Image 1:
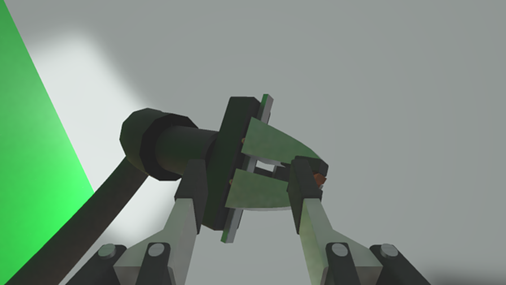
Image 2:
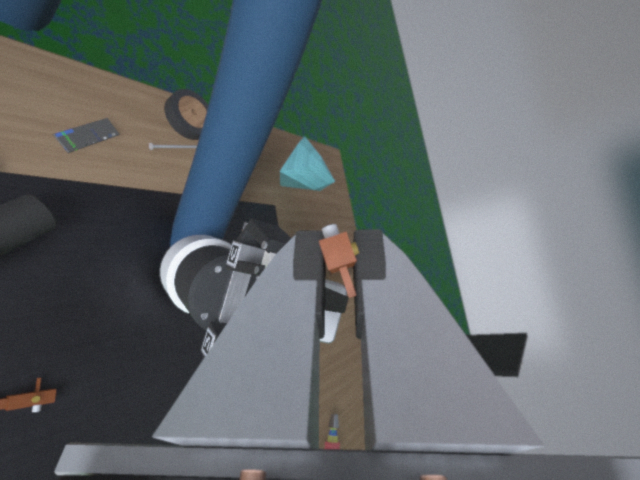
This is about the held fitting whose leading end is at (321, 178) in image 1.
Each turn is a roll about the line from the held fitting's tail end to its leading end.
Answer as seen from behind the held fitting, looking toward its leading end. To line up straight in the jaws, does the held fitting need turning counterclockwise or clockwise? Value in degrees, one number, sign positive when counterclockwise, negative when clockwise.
-17.9

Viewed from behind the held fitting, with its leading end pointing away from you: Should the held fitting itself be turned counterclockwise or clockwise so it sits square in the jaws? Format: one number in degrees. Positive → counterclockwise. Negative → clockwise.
-17.9
